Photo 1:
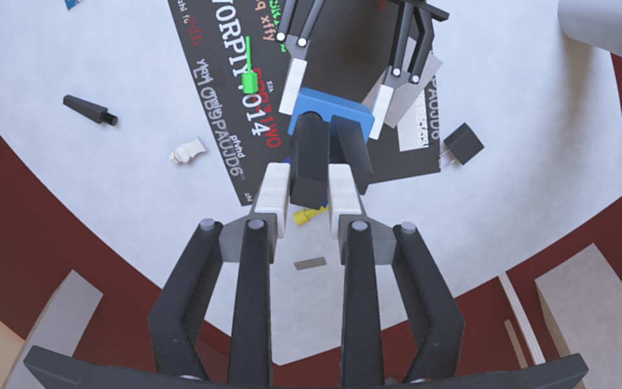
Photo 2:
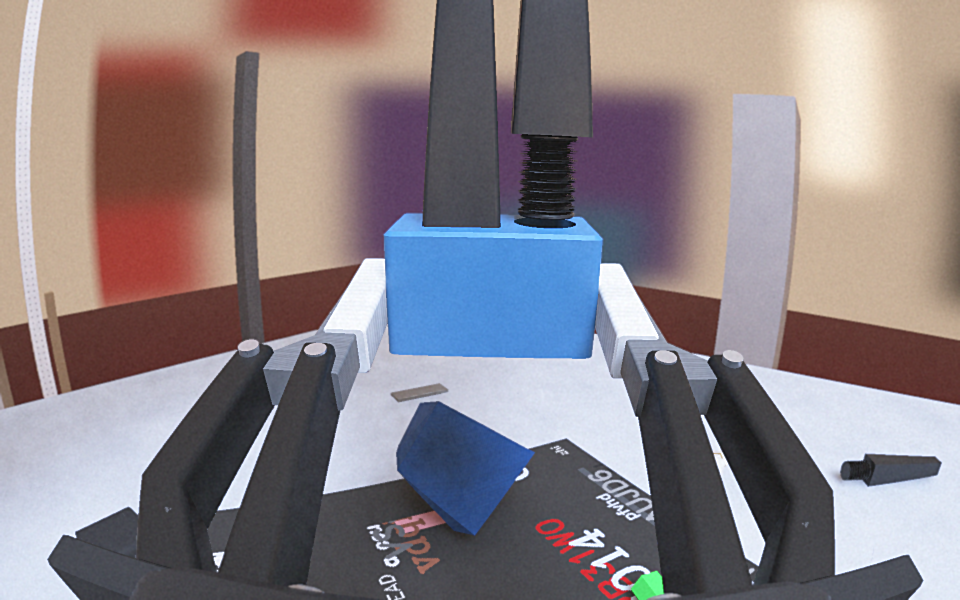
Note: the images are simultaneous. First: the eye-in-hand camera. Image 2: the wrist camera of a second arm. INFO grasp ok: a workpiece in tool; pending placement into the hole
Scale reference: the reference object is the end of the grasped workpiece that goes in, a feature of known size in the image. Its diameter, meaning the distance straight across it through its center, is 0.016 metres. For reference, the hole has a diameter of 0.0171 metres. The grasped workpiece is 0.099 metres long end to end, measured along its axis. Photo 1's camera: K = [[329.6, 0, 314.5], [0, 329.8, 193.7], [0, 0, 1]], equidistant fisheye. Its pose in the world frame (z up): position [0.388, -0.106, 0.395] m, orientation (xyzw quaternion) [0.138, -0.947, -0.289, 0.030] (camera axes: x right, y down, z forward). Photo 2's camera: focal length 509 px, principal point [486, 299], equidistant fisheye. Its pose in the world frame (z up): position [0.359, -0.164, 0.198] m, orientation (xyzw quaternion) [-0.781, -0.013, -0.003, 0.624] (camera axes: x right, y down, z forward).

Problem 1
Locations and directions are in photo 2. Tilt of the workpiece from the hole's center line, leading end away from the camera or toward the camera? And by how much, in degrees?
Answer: 0°
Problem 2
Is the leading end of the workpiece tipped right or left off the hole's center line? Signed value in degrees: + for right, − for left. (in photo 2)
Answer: 0
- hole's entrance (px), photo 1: [310, 123]
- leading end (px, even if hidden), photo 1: [310, 123]
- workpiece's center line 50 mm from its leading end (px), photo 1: [309, 149]
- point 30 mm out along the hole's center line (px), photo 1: [310, 136]
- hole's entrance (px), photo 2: [545, 222]
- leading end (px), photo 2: [546, 215]
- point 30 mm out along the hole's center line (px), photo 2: [548, 112]
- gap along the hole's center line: 1.9 mm
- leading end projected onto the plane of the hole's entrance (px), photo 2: [545, 222]
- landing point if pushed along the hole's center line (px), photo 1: [310, 122]
